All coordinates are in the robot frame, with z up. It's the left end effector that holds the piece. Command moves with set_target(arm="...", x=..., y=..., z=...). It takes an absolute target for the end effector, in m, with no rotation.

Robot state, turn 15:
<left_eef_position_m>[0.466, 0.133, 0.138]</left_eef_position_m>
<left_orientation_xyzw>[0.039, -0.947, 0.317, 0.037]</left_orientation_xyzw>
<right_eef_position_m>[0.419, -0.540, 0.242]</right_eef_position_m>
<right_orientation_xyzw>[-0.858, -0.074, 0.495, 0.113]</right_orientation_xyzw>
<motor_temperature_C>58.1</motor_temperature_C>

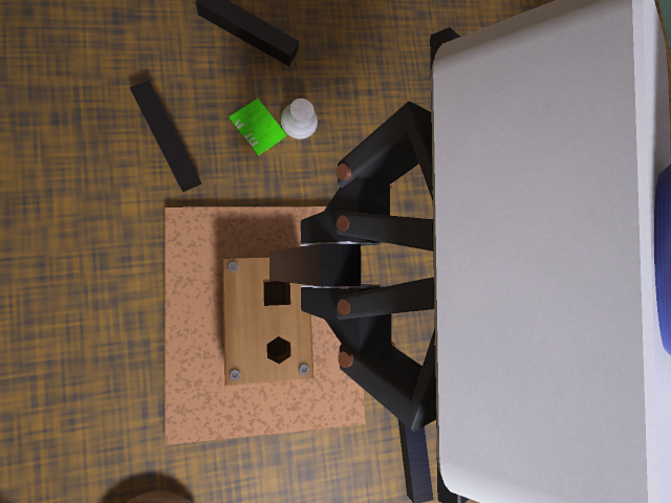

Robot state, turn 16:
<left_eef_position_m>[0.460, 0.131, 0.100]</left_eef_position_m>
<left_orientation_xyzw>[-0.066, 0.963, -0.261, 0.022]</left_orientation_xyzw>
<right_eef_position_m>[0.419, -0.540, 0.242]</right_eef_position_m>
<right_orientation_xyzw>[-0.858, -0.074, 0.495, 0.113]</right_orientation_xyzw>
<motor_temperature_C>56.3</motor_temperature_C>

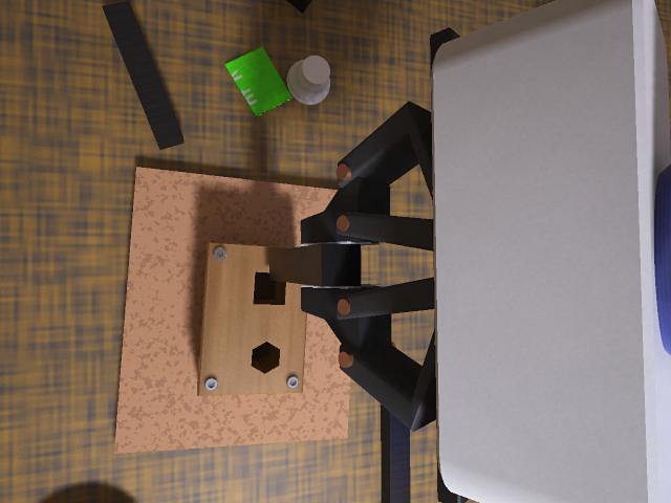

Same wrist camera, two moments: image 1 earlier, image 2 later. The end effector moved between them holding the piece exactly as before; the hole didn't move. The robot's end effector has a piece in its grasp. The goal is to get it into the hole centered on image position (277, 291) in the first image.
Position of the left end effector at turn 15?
[0.466, 0.133, 0.138]

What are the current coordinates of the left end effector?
[0.460, 0.131, 0.100]
